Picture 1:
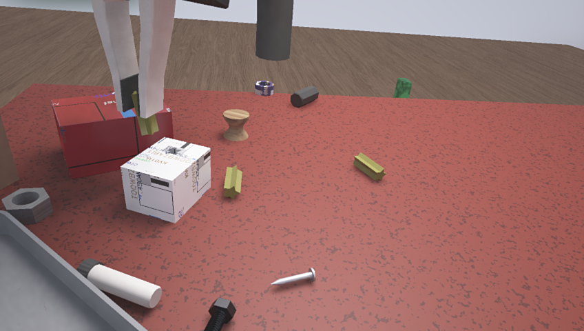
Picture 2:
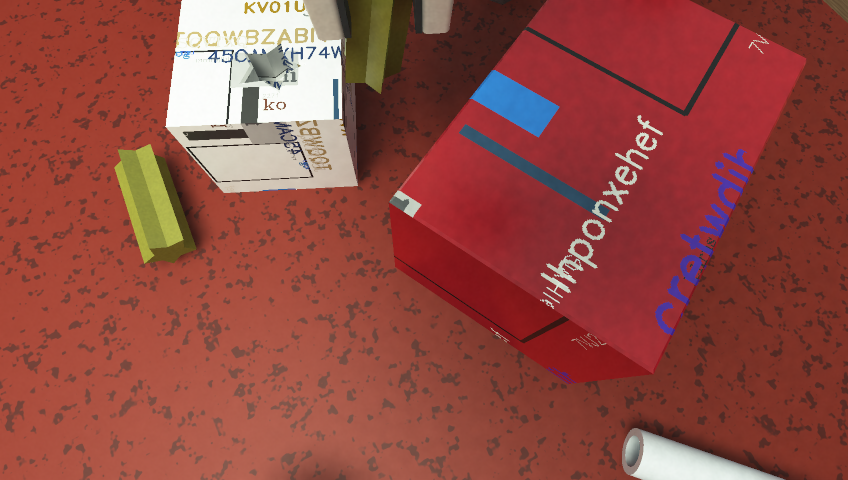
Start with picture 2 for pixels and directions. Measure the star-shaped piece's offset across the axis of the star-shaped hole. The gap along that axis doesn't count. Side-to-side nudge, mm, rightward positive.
-23.1 mm
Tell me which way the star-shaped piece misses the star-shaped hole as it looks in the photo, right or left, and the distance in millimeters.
Right, 23.1 millimeters
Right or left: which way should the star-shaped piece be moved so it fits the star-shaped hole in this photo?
left
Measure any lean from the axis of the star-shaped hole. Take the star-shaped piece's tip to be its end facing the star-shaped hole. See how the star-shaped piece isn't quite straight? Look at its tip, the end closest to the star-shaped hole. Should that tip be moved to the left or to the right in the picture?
Right
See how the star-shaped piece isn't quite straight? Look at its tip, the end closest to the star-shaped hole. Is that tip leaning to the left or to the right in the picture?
Left
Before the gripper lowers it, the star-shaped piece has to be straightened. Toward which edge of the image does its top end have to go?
Left
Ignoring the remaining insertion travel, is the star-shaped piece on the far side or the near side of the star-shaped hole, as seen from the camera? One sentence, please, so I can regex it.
It is on the near side.
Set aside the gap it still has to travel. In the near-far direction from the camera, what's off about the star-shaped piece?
It's too near the camera.
